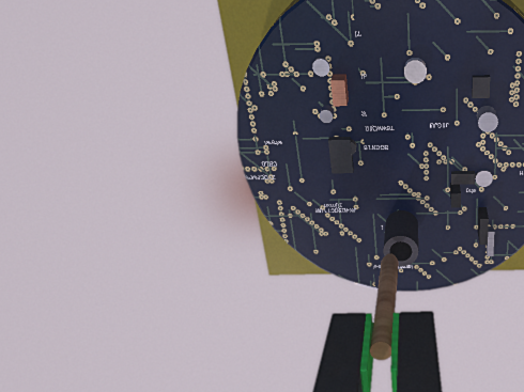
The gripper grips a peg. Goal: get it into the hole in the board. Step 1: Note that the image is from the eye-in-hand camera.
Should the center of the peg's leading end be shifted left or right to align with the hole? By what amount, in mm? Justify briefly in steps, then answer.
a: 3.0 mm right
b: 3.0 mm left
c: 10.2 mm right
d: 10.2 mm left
Leading end at (390, 259), hole at (400, 251)
Gap along the axis ≈ 4.3 mm
Pushed straight in, it lands at (390, 251)
Its miss has a component of 10.2 px left
Scale that way ≈ 3.44 px/mm
Offset = 10.2 / 3.44 = 3.0 mm
Answer: a
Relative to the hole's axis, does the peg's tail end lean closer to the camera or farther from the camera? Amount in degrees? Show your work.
Leading end at (390, 259)
30 mm back along its center line: (385, 308)
If it were straight, that would be at (386, 319)
The difference has a component of 10.4 px closer to the camera
At about 3.26 px/mm, that's 10.4 / 3.26 = 3.2 mm
Its tail end leans asin(3.2 / 30) = 6° that way, so its leading end points farther from the camera
Answer: 6° closer
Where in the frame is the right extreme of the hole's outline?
(412, 252)
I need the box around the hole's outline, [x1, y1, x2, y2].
[389, 241, 412, 261]
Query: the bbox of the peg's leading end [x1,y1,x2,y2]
[384, 253, 396, 264]
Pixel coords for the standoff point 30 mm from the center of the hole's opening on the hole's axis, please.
(398, 309)
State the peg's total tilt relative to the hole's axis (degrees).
6
